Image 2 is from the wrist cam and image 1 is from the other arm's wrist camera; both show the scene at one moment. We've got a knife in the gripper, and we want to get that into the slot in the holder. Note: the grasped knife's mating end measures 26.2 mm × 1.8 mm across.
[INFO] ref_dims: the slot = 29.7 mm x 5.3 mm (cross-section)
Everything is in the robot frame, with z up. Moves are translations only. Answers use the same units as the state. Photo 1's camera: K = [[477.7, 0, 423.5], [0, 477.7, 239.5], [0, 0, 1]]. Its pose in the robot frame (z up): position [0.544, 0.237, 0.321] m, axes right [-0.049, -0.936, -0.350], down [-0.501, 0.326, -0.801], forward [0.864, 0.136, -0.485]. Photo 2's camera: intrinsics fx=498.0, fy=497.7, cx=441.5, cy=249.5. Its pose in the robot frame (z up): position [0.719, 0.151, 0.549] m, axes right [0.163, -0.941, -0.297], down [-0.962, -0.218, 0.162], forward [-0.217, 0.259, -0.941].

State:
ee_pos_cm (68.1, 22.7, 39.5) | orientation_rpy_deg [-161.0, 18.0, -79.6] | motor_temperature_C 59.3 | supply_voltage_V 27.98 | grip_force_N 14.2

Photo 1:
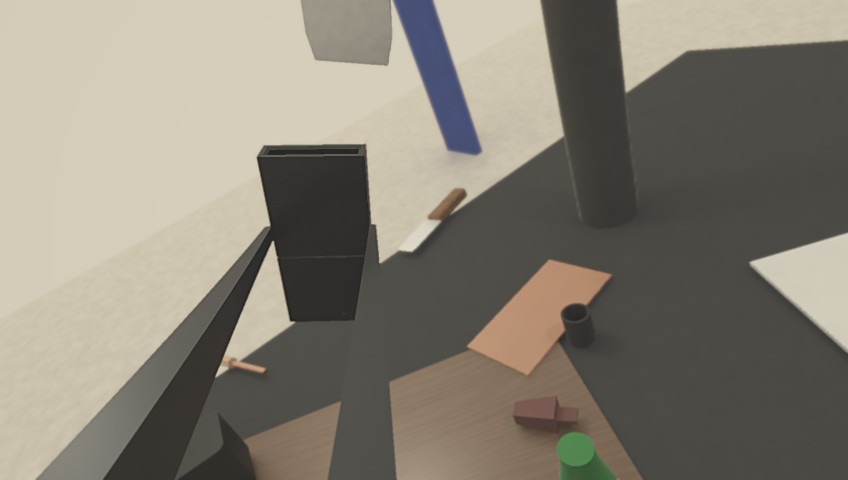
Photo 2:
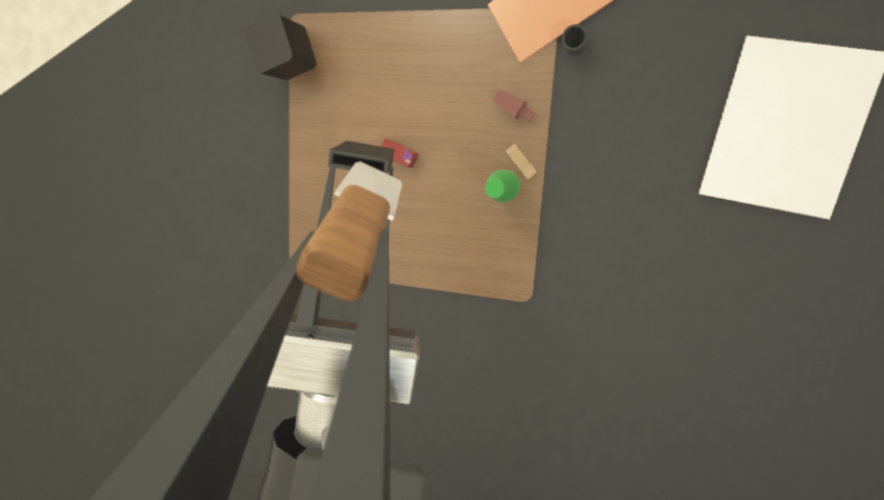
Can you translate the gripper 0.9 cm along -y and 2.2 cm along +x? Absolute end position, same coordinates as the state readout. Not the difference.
(70.3, 21.8, 39.5)

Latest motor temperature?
59.3 C
